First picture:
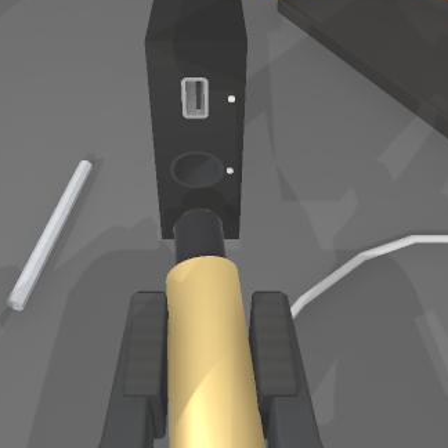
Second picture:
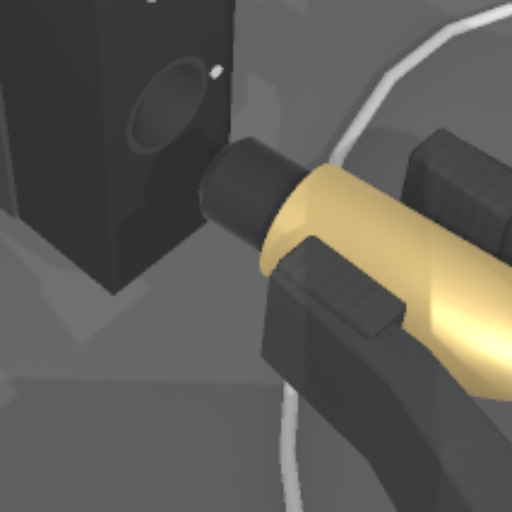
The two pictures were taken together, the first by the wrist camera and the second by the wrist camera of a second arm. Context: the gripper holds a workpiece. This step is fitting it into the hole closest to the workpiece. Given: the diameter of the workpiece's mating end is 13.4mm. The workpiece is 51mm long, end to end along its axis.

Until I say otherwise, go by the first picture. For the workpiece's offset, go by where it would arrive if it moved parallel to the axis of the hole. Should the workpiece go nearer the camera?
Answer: Yes
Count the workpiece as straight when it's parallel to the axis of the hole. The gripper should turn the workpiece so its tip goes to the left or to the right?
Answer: So the tip goes to the right.
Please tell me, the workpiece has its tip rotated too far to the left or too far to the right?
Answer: Too far to the left.
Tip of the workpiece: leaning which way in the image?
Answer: Left
